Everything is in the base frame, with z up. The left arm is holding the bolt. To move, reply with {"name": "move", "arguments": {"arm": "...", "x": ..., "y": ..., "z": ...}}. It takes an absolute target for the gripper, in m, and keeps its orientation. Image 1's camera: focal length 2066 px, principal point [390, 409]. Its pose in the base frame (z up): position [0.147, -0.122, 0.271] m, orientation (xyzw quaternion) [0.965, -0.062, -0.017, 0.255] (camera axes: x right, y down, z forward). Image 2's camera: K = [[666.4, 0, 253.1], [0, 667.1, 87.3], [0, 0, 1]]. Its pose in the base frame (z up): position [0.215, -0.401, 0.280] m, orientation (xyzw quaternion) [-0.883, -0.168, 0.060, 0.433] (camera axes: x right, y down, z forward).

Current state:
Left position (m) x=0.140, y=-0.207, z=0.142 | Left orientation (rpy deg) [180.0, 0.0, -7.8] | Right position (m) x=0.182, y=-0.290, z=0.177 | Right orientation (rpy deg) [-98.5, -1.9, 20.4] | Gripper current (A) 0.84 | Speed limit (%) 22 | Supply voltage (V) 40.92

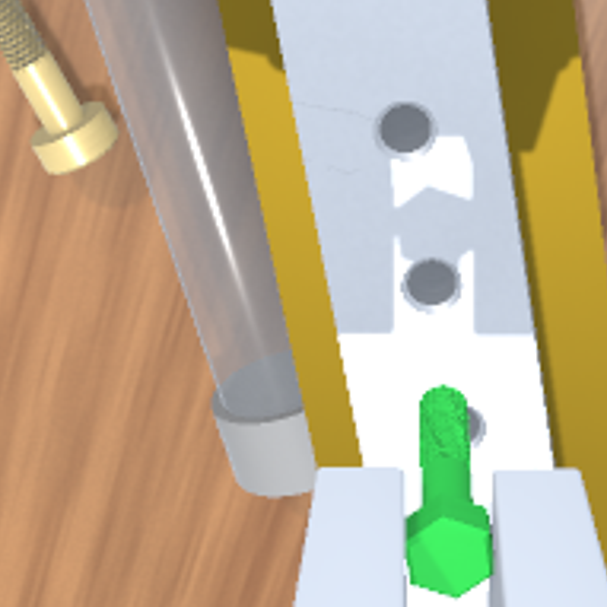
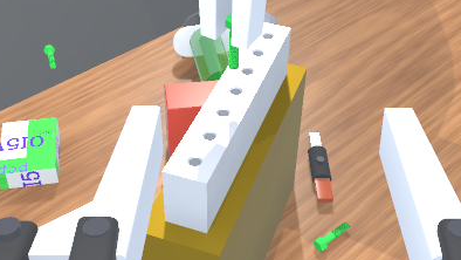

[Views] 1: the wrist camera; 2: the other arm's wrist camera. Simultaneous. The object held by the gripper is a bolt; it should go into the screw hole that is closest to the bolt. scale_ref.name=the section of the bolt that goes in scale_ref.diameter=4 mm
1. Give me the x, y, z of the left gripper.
x=0.140, y=-0.207, z=0.142
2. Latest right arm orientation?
[-98.5, -1.9, 20.4]
